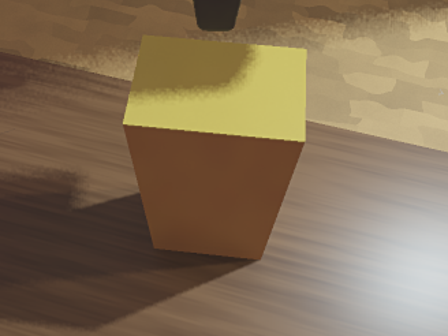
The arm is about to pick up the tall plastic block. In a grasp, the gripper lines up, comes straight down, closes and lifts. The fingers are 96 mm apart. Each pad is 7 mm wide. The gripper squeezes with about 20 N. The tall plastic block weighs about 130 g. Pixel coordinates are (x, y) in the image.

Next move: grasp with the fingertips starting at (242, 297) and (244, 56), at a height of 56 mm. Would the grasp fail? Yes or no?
No
